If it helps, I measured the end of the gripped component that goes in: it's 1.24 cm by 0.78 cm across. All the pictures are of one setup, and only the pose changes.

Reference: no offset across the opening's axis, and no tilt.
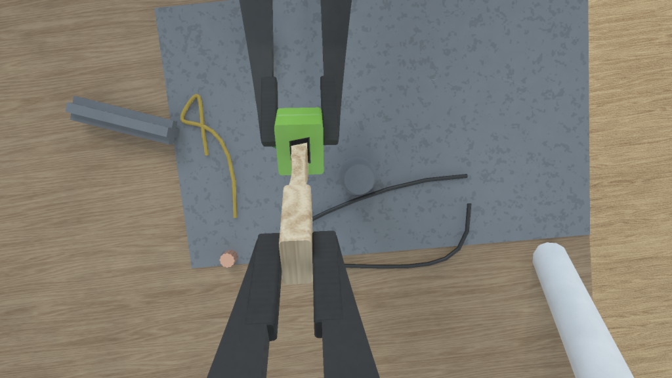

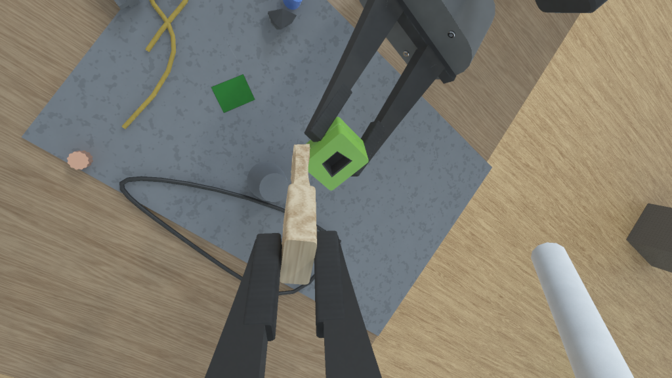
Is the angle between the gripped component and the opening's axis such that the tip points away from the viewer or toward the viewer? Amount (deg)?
0°

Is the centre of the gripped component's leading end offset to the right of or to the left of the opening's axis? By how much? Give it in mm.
Left, 18.6 mm

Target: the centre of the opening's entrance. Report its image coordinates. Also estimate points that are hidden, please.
(335, 163)

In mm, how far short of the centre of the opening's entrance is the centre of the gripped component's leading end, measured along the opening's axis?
8.4 mm

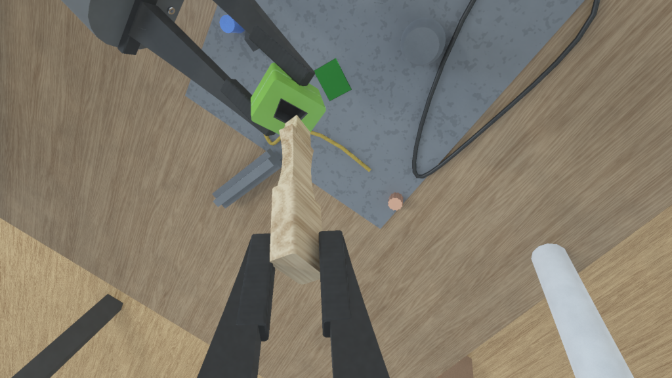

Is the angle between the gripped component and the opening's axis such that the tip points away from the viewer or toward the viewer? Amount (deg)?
Toward, 9°

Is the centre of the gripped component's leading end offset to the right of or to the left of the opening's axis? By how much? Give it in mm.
Right, 2.5 mm

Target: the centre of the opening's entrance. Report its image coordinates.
(289, 114)

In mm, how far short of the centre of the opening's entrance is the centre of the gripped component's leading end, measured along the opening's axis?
6.6 mm

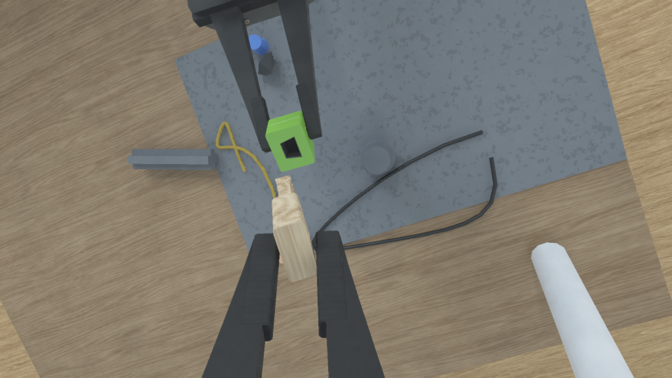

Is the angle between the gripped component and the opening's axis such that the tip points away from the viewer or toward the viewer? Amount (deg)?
Away, 19°

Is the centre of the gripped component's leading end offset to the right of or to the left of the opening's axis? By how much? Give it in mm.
Left, 0.8 mm

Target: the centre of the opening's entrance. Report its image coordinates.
(290, 149)

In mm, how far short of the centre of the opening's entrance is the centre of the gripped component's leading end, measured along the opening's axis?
48.0 mm

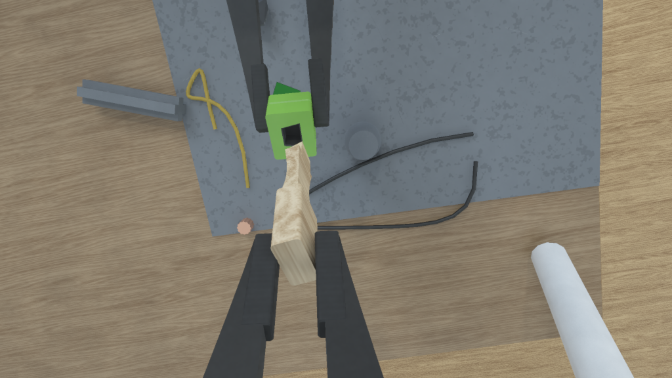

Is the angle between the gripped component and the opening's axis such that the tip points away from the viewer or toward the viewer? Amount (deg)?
Away, 7°

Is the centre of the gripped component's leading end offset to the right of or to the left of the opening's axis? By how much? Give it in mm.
Right, 4.0 mm

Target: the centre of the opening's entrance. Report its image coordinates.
(292, 136)

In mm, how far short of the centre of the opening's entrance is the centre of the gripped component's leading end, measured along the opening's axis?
16.8 mm

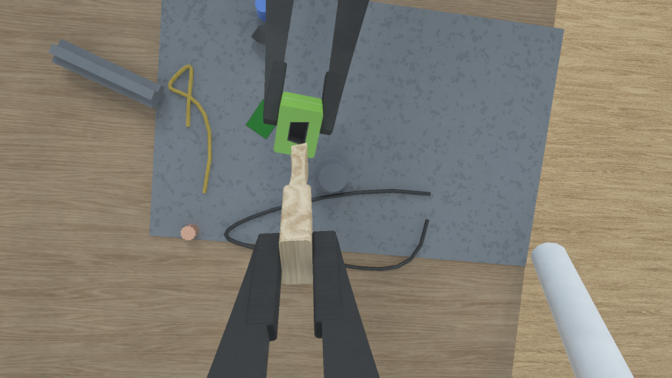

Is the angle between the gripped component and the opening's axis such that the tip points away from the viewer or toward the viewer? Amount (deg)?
0°

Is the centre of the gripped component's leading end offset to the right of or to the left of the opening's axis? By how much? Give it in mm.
Right, 2.0 mm

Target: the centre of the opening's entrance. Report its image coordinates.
(297, 133)

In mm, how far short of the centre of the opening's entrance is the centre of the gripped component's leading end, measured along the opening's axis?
25.3 mm

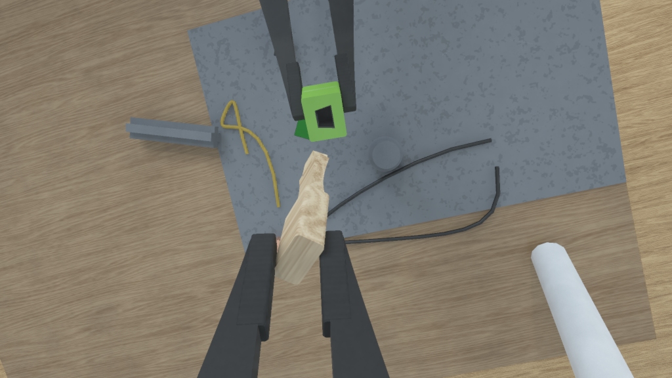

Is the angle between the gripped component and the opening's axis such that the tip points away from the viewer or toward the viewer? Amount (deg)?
Away, 3°

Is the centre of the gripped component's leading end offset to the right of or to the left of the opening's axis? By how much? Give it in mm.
Left, 6.1 mm

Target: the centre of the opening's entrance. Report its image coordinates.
(324, 118)

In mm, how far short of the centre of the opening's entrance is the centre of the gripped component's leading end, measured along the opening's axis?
46.8 mm

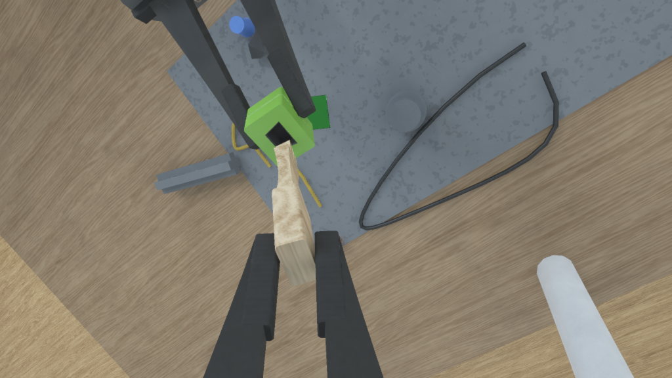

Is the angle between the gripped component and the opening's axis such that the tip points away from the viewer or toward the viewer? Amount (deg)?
Away, 3°

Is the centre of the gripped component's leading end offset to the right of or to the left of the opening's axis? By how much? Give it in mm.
Right, 2.8 mm

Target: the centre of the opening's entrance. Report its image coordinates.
(280, 137)

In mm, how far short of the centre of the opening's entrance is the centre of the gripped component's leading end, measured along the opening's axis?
5.9 mm
